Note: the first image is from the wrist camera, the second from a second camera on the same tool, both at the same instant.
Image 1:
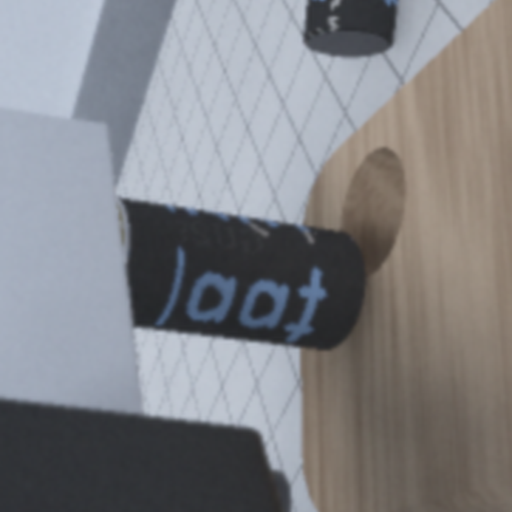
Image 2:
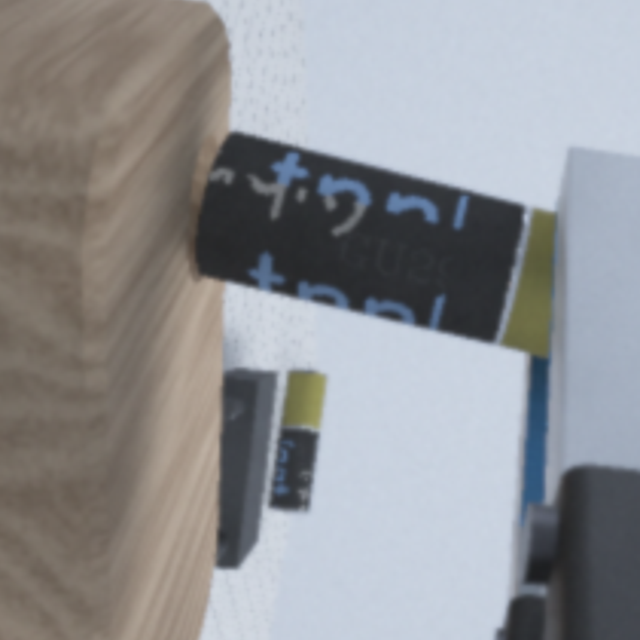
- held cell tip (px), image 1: [332, 291]
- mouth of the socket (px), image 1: [371, 212]
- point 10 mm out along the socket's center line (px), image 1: [290, 199]
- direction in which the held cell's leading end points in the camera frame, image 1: [0.96, 0.12, 0.25]
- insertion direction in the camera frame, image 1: [0.98, 0.14, 0.14]
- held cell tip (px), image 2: [215, 202]
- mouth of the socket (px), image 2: [204, 209]
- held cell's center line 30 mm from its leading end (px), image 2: [520, 277]
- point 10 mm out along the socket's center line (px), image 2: [303, 222]
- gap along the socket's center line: 3 mm
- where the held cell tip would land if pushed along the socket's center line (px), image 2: [185, 198]
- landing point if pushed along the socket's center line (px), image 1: [354, 294]

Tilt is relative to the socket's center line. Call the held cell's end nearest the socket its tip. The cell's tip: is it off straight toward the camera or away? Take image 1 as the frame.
Away, by 6°.

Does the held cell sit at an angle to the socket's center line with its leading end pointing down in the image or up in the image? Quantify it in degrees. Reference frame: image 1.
0 degrees

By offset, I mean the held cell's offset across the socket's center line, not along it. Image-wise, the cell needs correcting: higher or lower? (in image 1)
Higher

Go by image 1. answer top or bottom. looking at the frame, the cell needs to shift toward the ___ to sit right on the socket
top
